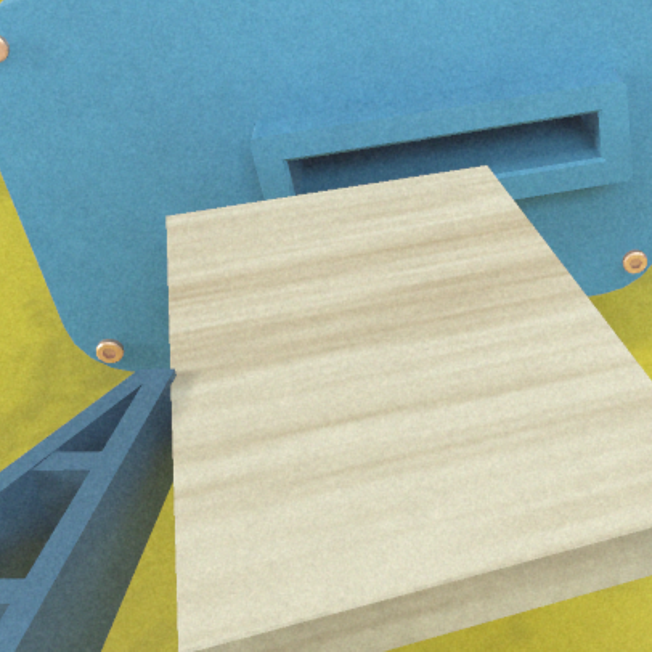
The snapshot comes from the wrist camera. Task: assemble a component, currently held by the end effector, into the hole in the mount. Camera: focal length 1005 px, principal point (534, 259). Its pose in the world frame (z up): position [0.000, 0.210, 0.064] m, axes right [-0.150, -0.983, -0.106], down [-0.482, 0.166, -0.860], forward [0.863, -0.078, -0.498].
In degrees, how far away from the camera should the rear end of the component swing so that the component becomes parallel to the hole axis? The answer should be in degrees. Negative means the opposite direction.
1
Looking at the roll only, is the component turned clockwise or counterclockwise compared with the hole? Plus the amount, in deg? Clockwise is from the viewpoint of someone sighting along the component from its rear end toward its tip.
clockwise, 5°
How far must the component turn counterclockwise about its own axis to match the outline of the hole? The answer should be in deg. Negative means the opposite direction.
5
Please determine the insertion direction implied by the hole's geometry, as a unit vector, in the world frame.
[1.00, 0.00, 0.00]
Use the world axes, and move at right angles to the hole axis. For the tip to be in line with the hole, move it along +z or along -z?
+z
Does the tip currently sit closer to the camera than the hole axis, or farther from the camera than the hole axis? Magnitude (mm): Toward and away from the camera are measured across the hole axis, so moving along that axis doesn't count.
farther, 3 mm
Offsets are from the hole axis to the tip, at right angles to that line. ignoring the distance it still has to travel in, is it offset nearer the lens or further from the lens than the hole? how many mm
further from the lens, 3 mm
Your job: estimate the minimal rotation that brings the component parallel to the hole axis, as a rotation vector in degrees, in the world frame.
[0, 0, -10]
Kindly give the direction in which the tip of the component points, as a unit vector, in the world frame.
[0.98, 0.17, 0.00]
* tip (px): (335, 207)
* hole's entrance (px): (448, 160)
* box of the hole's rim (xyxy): [286, 113, 602, 207]
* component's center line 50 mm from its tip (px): (415, 417)
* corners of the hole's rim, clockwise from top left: (286, 162), (598, 113), (602, 158), (298, 207)
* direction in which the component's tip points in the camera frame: [-0.32, -0.44, 0.84]
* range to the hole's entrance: 14.7 cm
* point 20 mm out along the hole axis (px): (460, 222)
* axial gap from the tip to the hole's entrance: 8 mm
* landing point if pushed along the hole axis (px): (336, 184)
